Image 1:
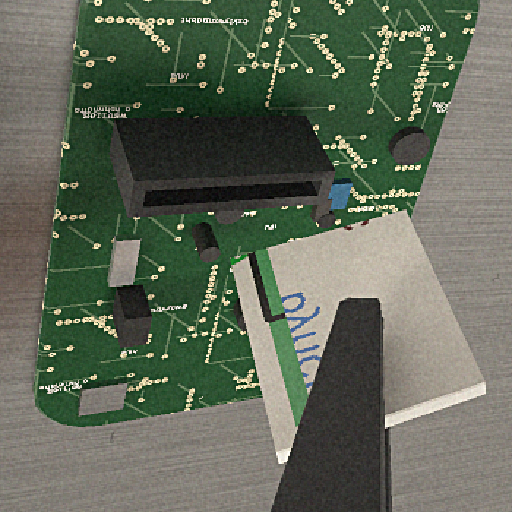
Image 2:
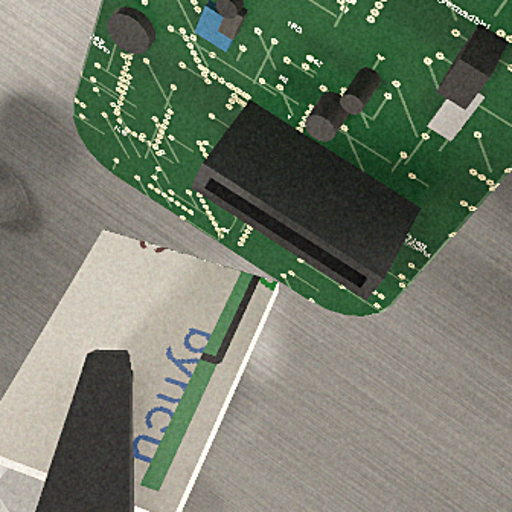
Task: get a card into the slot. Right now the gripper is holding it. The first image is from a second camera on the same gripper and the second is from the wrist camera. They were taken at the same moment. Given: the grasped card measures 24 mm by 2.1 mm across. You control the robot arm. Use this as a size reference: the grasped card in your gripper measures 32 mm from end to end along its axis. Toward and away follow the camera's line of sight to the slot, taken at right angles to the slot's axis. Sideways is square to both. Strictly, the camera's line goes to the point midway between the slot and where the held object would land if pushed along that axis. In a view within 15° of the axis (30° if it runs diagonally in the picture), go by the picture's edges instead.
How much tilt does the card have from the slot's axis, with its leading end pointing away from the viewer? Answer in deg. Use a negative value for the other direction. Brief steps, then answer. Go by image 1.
Leading end at x=320, y=238
30 mm back along its center line: x=380, y=409
If it were straight, that would be at x=404, y=411
The difference has a component of 12.3 px toward the viewer
At about 4.82 px/mm, that's 12.3 / 4.82 = 2.6 mm
Its rear end leans asin(2.6 / 30) = 5° that way, so its leading end points away from the viewer
Final answer: 5
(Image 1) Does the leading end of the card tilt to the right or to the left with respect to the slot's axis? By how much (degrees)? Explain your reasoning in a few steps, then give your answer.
Leading end at x=320, y=238
30 mm back along its center line: x=380, y=409
If it were straight, that would be at x=404, y=411
The difference has a component of 21.7 px to the left
At about 9.03 px/mm, that's 21.7 / 9.03 = 2.4 mm
Its rear end leans asin(2.4 / 30) = 5° that way, so its leading end points to the right
Final answer: right, 5°
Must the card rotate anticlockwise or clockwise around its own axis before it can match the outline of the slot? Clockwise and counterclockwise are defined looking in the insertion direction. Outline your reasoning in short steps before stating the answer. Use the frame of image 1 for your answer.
Across its leading end, its midline runs from x=231, y=263 to x=405, y=214
Matched to the slot, that would run from x=230, y=239 to x=403, y=237
So it's rolled about 20° anticlockwise
Final answer: clockwise
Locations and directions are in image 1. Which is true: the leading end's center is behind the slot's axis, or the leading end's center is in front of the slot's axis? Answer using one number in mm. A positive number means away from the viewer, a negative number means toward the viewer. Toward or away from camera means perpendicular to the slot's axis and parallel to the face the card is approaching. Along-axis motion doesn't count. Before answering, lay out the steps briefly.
Image 1: leading end at x=320, y=238, slot at x=236, y=193
Image 2: leading end at x=189, y=259, slot at x=285, y=232
Let g be the gap along the axis, d the offset away from image 1's camera, and s the offset to the right in image 1
s ≈ 7.7 mm
In image 1 it looks 9.9 mm out along the axis: 0.69 g + 0.72 d - 0.03 s = 9.9
In image 2 it looks 9.3 mm out along the axis: 0.8 g - 0.52 d + 0.28 s = 9.3
Solving: g = 11.1 mm, d = 3.4 mm
Final answer: 3.4
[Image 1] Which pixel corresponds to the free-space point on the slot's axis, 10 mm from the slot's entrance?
x=256, y=241
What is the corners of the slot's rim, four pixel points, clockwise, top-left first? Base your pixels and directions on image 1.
x=145, y=190, x=322, y=180, x=318, y=195, x=142, y=207
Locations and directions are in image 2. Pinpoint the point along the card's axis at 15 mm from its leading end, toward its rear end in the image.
x=138, y=357
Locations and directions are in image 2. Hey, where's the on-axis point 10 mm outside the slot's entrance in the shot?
x=251, y=286
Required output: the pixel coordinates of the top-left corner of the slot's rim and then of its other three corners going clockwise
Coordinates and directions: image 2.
x=209, y=176, x=368, y=278, x=360, y=288, x=204, y=188
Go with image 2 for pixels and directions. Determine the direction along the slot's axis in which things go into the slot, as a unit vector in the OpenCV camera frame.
[0.44, -0.62, 0.65]
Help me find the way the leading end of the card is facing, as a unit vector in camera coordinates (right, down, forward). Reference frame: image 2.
[0.35, -0.70, 0.63]
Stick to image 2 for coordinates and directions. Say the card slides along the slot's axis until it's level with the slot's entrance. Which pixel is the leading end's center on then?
x=230, y=201
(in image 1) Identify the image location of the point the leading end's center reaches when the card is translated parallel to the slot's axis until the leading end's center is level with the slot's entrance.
x=295, y=186
